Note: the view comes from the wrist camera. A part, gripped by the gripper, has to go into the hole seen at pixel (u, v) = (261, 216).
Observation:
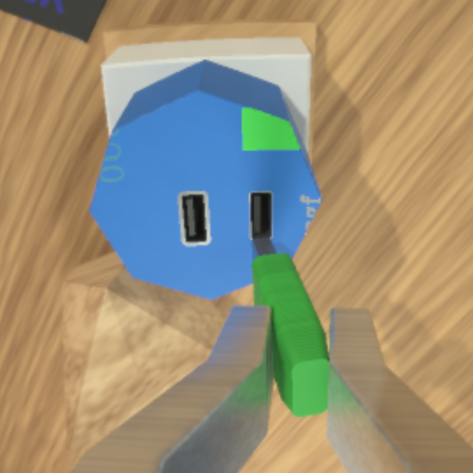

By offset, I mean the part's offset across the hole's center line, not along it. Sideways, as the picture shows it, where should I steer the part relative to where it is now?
Further right
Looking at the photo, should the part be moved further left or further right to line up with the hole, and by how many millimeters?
Further right, 0.7 mm
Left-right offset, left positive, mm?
0.7 mm
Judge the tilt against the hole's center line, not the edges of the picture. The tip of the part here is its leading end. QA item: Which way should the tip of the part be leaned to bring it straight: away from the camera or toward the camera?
The tip should be leaned 2° away from the camera.
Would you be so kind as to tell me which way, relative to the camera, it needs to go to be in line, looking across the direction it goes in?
Toward the camera
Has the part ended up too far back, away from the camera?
Yes
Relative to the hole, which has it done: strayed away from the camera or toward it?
away
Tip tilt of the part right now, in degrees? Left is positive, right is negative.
+9°
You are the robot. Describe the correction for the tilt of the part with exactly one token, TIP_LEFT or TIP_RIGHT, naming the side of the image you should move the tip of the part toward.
TIP_RIGHT
